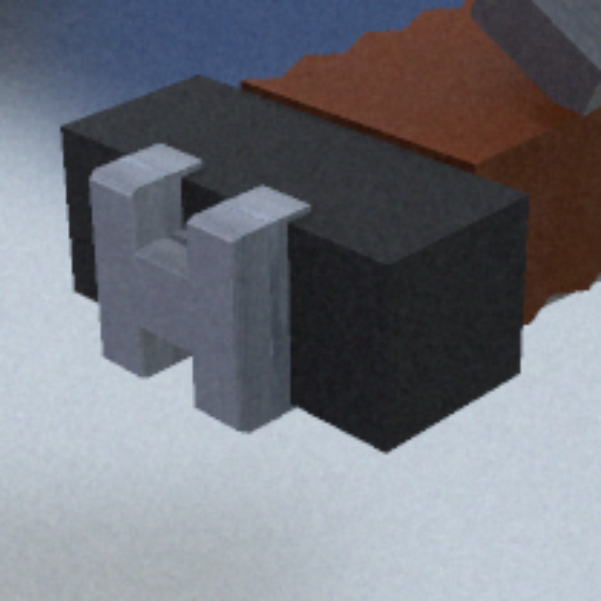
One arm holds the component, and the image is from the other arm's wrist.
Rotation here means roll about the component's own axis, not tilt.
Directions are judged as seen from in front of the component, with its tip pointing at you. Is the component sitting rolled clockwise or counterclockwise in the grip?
counterclockwise

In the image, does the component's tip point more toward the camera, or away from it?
toward
